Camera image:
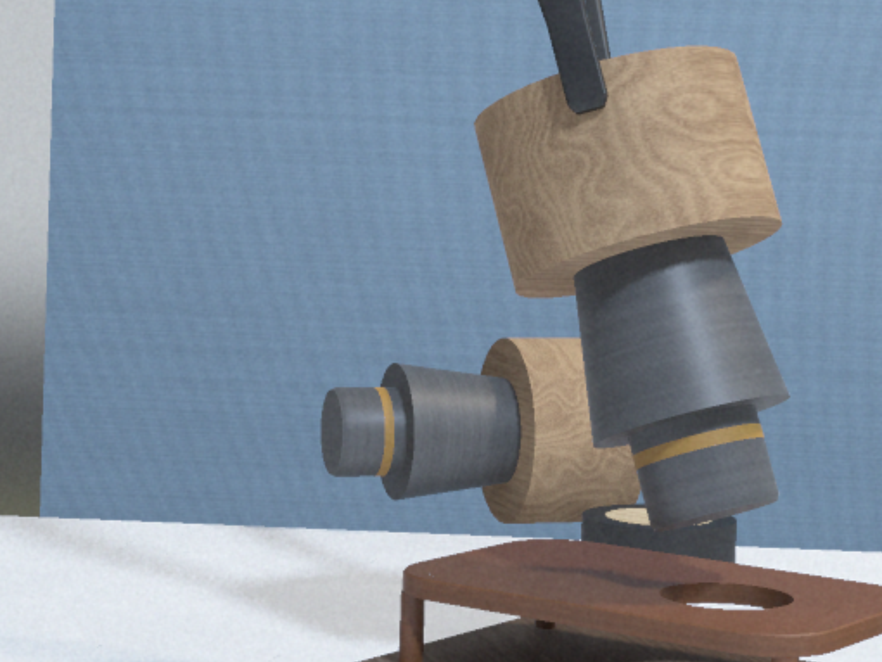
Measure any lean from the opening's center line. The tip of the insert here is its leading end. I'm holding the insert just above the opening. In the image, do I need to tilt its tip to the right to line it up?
No
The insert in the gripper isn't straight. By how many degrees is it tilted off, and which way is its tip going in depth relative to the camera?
12.3°, tip toward the camera
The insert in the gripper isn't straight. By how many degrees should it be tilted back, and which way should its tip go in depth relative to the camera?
12.3°, tip away from the camera
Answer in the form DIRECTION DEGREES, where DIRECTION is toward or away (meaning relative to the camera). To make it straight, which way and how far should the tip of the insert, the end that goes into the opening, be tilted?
away 12.3
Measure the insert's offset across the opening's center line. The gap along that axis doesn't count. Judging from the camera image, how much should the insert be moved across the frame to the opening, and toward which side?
3 mm toward the right
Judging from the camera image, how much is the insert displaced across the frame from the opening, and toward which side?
3 mm toward the left
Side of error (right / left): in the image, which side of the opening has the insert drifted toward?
Left
